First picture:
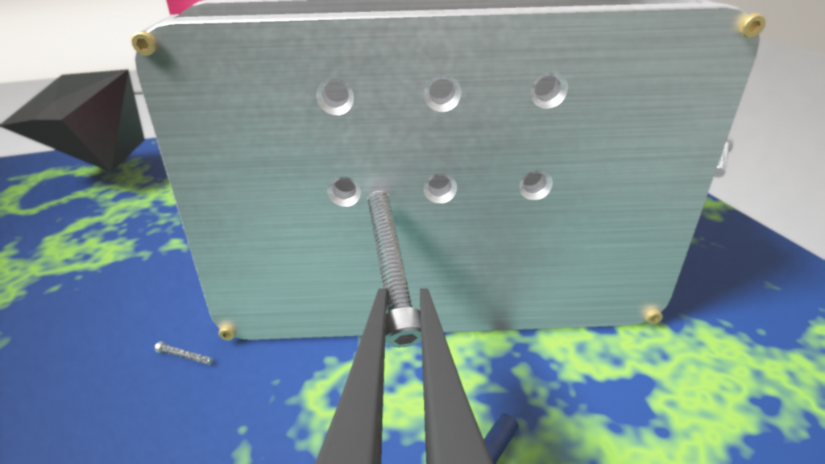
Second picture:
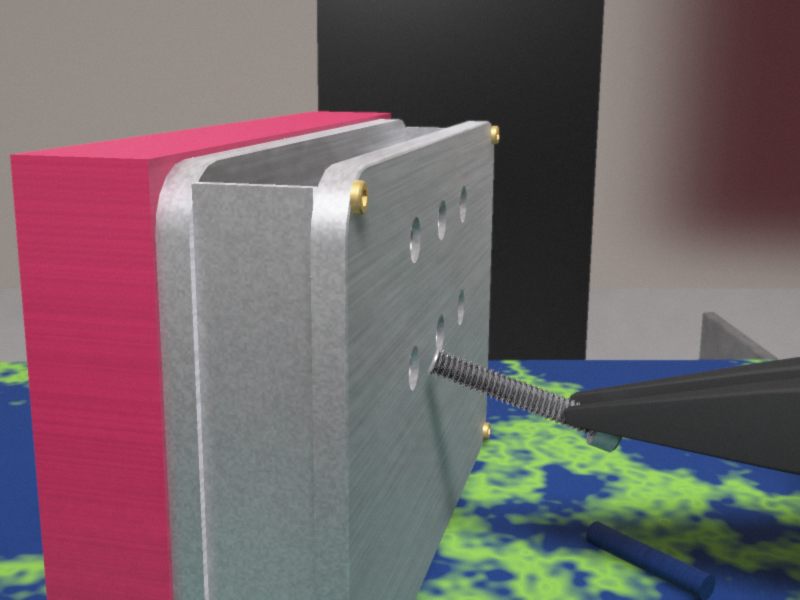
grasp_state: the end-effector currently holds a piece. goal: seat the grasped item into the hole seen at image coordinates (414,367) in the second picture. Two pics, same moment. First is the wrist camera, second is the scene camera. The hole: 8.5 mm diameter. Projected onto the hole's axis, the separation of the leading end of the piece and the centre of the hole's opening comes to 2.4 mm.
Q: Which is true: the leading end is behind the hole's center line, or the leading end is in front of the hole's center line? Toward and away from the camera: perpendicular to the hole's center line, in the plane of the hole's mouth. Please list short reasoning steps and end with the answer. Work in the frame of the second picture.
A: The second picture: leading end at (432, 361), hole at (414, 367)
The first picture: leading end at (378, 197), hole at (344, 191)
Let g be the gap along the axis, d the offset away from the second picture's camera, and s the offset downward in the second picture
s ≈ -2.2 mm
In the second picture it looks 4.9 mm out along the axis: 0.98 g + 0.21 d = 4.9
In the first picture it looks 12.2 mm across the axis (right is positive): 0.99 d - 0.11 s = 12.2
Solving: g = 2.4 mm, d = 12.1 mm
=> behind

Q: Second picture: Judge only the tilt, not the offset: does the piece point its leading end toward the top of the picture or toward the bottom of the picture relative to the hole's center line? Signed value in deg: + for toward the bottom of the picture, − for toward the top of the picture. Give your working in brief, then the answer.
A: Leading end at (432, 361)
30 mm back along its center line: (533, 399)
If it were straight, that would be at (541, 369)
The difference has a component of 30.8 px toward the bottom of the picture
At about 3.67 px/mm, that's 30.8 / 3.67 = 8.4 mm
Its tail end leans asin(8.4 / 30) = 16° that way, so its leading end points toward the top of the picture
=> -16

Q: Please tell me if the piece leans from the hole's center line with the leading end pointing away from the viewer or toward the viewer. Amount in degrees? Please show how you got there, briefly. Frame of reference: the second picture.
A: If it were straight, the piece would be seen about 79° from end-on
It's seen about 93° from end-on
Its tail end leans 93 - 79 = 14° away from the viewer, so its leading end points toward the viewer
=> toward, 14°
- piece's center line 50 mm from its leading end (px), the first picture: (402, 323)
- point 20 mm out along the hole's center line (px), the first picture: (340, 221)
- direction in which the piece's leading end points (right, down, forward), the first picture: [-0.17, -0.79, 0.59]
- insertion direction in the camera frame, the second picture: [-0.97, -0.06, 0.23]
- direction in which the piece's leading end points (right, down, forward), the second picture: [-0.93, -0.36, 0.00]
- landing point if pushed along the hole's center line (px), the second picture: (423, 360)
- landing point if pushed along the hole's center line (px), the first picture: (378, 194)
